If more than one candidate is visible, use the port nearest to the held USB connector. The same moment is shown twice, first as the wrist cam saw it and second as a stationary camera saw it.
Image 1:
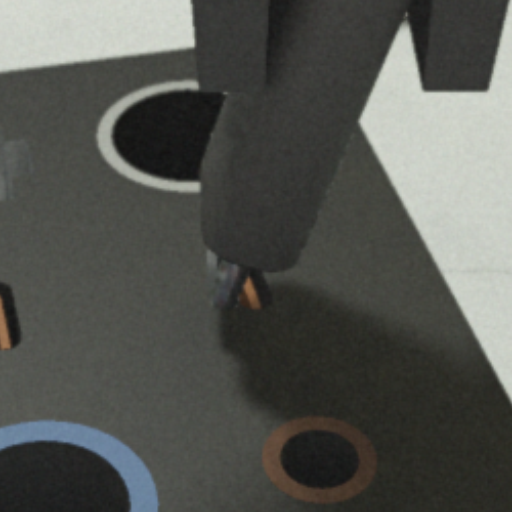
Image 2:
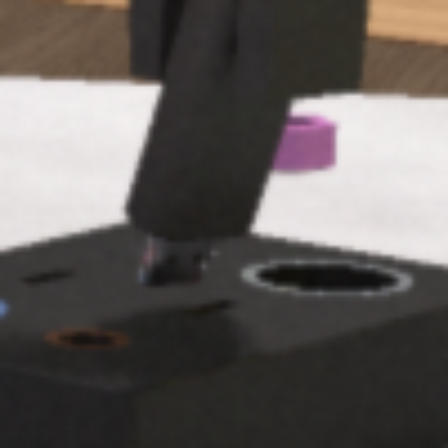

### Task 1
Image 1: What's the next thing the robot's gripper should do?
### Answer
Swing the held USB connector's top 17° to the left and 4° toward the viewer, pivoting on its leading end. Turn it 13° anticlockwise, as seen from its top. Shift the held USB connector 2.3 mm to the right and 4.0 mm away from the viewer. Then guide it straight in.
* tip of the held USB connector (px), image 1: [220, 280]
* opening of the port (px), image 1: [247, 276]
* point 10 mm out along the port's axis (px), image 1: [249, 186]
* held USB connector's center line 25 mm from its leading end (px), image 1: [319, 33]
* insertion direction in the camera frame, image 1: [0.00, 0.79, 0.61]
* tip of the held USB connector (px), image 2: [168, 280]
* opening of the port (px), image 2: [210, 307]
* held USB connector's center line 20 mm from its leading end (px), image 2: [220, 115]
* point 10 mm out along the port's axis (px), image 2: [214, 218]
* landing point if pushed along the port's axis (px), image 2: [167, 307]
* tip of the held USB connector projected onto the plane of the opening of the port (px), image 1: [220, 306]
